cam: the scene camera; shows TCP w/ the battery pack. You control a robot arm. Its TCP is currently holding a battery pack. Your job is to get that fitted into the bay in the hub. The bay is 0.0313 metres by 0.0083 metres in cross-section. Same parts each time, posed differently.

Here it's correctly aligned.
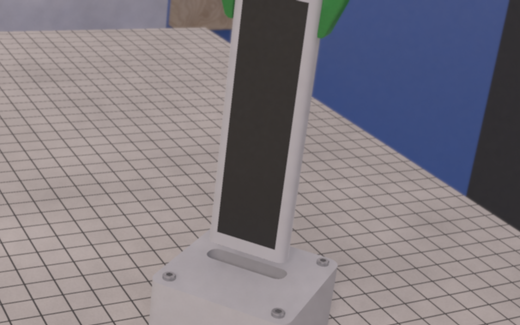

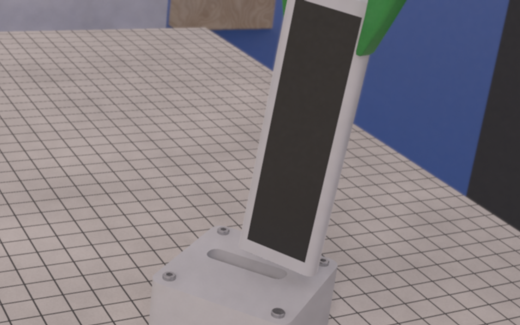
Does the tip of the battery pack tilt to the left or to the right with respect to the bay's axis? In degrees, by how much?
left, 3.8°

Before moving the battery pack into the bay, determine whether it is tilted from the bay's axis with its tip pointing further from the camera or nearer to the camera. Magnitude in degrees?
further, 1.5°

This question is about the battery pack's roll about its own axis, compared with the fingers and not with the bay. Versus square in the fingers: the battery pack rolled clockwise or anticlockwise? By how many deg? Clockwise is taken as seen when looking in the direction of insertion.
anticlockwise, 19.4°

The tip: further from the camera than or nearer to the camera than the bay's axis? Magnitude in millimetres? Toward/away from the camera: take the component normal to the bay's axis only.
nearer, 5.2 mm
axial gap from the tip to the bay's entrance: 6.4 mm

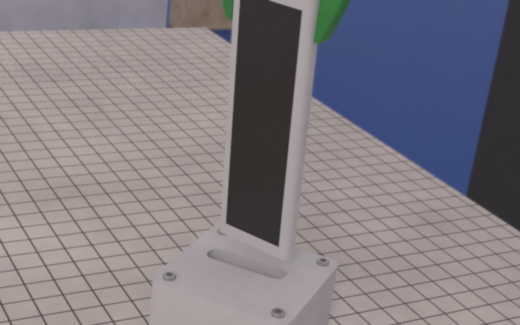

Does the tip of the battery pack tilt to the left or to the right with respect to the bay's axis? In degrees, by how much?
right, 2.1°

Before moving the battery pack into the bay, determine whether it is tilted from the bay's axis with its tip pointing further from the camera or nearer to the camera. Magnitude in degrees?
further, 8.3°

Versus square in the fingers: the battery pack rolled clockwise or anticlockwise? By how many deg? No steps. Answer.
clockwise, 0.2°

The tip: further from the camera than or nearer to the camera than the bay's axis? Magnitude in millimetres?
further, 2.2 mm
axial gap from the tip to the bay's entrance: 8.3 mm

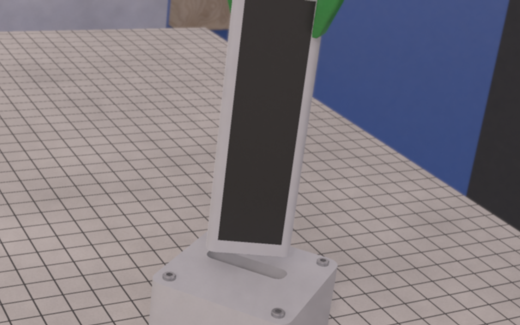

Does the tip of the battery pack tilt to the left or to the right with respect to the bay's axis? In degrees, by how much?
left, 0.1°

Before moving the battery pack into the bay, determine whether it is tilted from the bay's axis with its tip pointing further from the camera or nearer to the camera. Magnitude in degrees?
further, 0.1°

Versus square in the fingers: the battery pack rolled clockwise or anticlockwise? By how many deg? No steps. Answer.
anticlockwise, 27.2°

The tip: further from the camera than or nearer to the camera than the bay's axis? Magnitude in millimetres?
nearer, 0.4 mm
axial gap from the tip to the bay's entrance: 5.8 mm

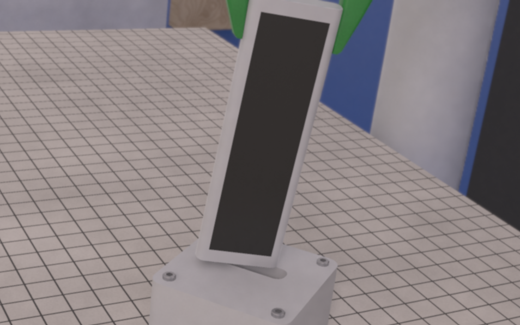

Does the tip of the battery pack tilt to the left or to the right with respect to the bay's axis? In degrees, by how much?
left, 5.5°

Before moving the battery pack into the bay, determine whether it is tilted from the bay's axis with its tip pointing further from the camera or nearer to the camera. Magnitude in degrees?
further, 2.3°

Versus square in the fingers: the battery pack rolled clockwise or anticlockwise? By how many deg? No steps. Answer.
anticlockwise, 0.5°

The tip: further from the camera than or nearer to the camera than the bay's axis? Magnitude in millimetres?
nearer, 0.5 mm
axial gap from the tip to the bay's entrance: 1.5 mm

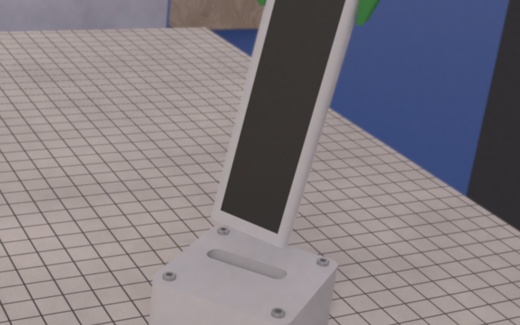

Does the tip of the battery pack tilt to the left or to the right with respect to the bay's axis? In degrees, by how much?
left, 7.4°

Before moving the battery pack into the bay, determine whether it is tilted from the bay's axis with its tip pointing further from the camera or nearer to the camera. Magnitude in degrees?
further, 0.6°

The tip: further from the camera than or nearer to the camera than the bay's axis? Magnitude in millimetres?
further, 2.9 mm
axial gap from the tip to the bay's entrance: 12.1 mm

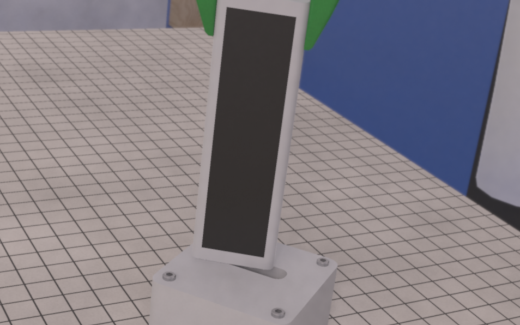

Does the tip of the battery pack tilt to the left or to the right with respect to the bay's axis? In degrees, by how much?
0.0°

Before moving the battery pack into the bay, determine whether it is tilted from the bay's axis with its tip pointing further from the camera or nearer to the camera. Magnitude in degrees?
further, 0.4°

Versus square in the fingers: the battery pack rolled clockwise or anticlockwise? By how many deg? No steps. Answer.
0.0°

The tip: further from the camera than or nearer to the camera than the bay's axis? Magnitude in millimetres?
further, 1.3 mm
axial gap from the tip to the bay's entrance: 0.2 mm

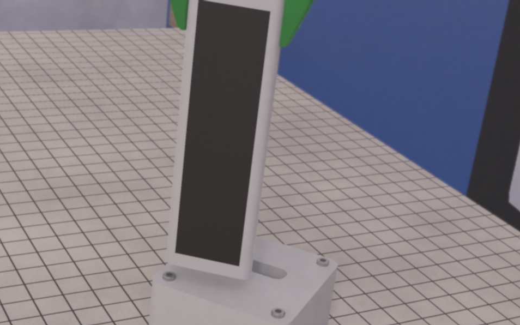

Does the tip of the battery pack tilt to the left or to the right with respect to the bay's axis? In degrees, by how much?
0.0°

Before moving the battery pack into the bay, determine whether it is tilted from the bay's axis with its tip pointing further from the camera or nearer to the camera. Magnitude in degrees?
0.0°

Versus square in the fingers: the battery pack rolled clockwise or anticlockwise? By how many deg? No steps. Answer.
0.0°

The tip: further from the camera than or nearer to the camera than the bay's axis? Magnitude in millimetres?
nearer, 14.8 mm
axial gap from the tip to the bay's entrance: 4.9 mm
